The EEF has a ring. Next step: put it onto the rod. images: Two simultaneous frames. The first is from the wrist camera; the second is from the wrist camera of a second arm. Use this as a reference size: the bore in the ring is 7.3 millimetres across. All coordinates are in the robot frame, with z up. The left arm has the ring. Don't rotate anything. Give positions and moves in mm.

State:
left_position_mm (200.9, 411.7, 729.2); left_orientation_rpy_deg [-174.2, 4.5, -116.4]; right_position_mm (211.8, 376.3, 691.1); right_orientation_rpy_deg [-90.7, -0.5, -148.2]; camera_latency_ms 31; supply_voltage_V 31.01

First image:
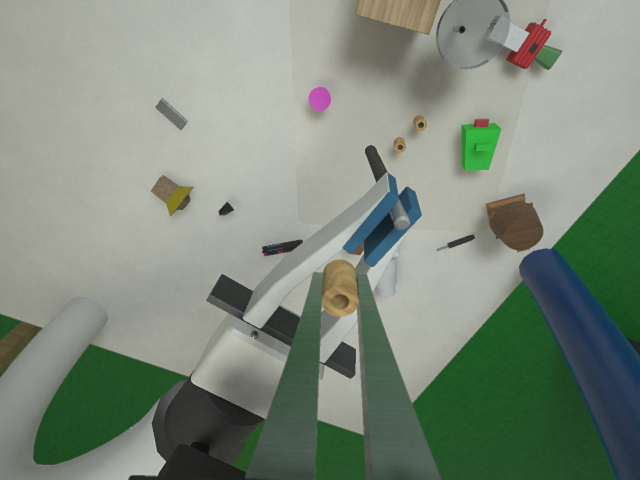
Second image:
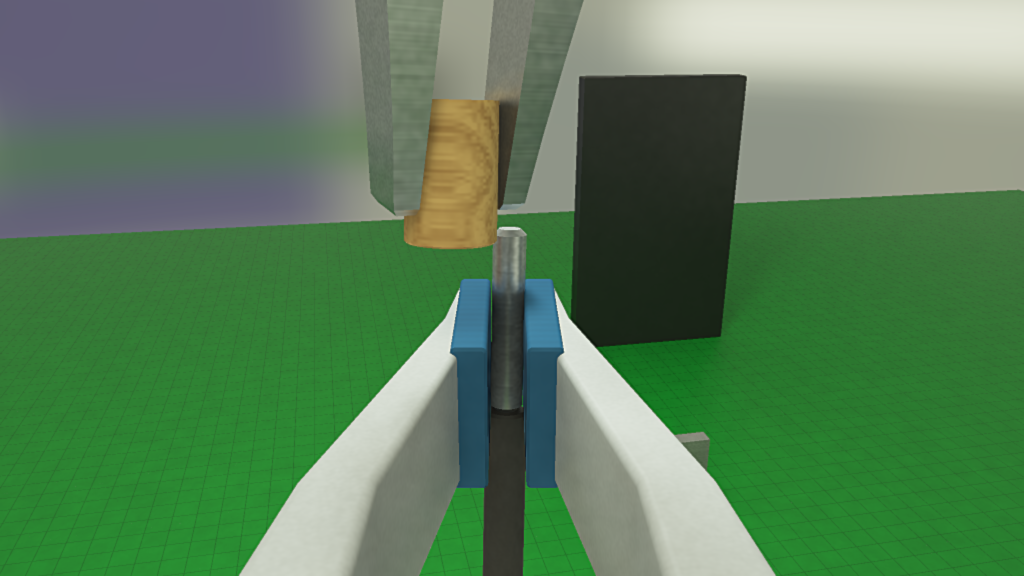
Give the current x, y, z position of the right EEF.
(211.8, 376.3, 691.1)
